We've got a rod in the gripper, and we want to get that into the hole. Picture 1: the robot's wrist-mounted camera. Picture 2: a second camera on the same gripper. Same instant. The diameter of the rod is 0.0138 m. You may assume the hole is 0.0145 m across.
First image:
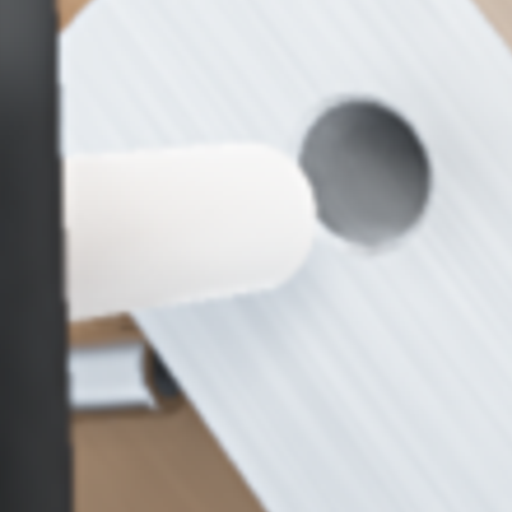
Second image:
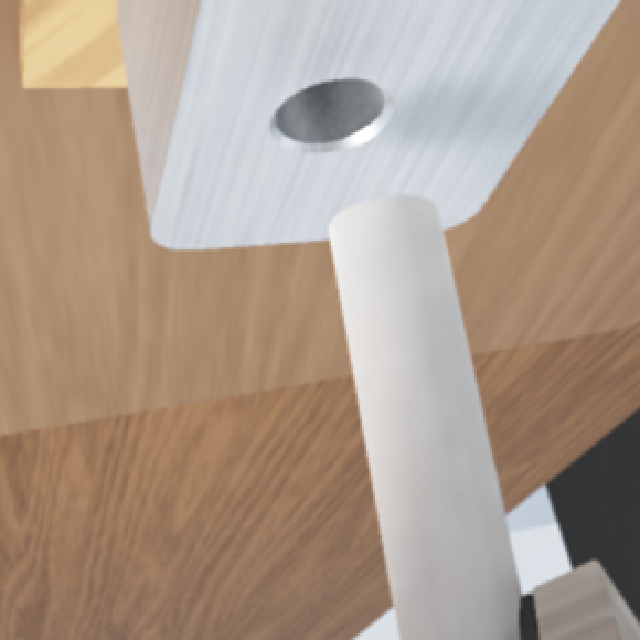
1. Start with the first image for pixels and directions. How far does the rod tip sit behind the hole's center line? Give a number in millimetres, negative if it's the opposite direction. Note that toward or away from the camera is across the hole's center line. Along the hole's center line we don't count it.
3.3
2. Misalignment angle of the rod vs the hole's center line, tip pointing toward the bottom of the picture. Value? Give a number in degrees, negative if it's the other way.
6
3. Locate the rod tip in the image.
[250, 216]
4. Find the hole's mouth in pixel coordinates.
[357, 174]
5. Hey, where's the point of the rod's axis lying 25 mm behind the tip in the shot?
[91, 236]
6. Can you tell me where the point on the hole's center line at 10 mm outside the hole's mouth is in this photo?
[306, 190]
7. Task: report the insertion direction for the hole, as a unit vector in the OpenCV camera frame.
[0.65, -0.15, 0.75]
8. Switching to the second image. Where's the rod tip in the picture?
[384, 220]
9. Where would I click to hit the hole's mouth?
[332, 117]
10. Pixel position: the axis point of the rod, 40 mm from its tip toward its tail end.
[448, 551]
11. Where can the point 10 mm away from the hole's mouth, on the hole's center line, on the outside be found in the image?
[349, 182]
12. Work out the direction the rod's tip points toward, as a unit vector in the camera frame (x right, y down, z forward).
[-0.19, -0.89, 0.41]
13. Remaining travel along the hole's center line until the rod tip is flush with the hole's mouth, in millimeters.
15.5 mm
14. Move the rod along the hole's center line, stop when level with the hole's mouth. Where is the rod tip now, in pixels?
[355, 118]
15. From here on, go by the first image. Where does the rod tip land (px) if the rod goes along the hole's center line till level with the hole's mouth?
[332, 191]
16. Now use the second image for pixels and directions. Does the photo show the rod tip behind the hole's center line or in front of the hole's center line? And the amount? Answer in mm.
behind, 1.7 mm
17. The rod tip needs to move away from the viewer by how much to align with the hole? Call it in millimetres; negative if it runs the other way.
-1.7
